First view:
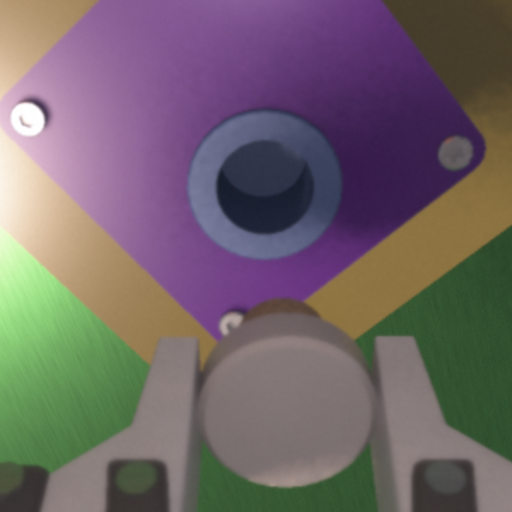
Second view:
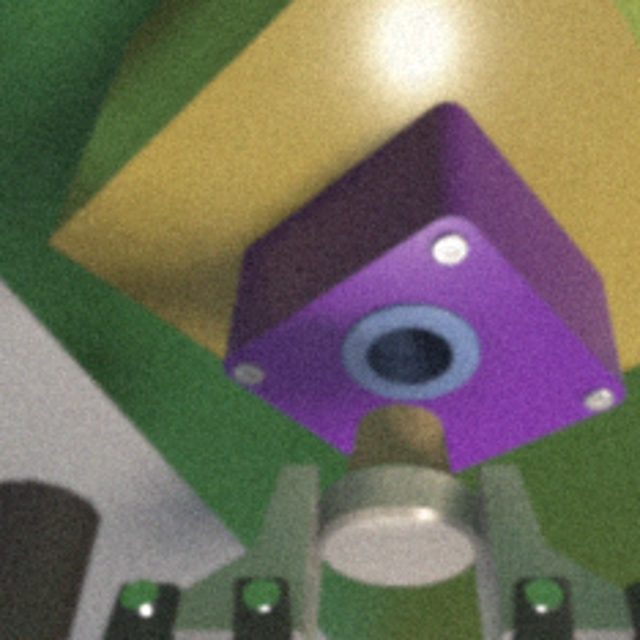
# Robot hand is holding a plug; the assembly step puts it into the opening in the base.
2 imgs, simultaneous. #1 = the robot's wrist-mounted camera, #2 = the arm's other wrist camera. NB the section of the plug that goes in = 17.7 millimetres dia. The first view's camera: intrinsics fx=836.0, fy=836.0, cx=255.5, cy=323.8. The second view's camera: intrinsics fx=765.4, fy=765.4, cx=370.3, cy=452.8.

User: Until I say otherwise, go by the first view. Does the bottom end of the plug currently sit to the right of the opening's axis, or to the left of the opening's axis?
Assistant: Right
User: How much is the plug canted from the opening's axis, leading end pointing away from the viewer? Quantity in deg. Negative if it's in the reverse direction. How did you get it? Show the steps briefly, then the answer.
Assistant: Leading end at (281, 338)
20 mm back along its center line: (286, 407)
If it were straight, that would be at (286, 407)
The difference has a component of 0.0 px toward the viewer
At about 6.03 px/mm, that's 0.0 / 6.03 = 0.0 mm
Its tail end leans asin(0.0 / 20) = 0° that way
Answer: 0
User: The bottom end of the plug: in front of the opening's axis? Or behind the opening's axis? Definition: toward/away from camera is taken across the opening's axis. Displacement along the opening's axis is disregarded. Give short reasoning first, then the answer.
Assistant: The first view: leading end at (281, 338), opening at (264, 188)
The second view: leading end at (399, 430), opening at (410, 357)
Let g be the gap along the axis, d the offset away from the first view's camera, and s the offset to the right in the first view
s ≈ 1.1 mm
In the first view it looks 23.8 mm out along the axis: 0.32 g + 0.95 d - 0.01 s = 23.8
In the second view it looks 12.2 mm out along the axis: 0.75 g - 0.66 d + 0.03 s = 12.2
Solving: g = 29.5 mm, d = 15.1 mm
Answer: Behind
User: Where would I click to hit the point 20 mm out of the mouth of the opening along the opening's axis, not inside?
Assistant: (267, 228)
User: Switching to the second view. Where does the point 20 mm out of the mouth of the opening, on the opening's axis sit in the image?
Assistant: (410, 436)
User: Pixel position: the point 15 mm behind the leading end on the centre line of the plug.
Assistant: (398, 507)
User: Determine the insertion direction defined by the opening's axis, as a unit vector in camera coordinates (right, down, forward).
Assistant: [0.03, -0.82, 0.56]
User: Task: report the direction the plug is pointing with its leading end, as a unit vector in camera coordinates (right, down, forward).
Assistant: [0.03, -0.82, 0.56]
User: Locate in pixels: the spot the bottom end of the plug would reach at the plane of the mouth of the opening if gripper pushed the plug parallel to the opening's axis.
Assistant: (401, 304)
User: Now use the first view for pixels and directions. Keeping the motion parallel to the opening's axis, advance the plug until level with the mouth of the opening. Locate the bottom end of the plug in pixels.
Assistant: (275, 264)
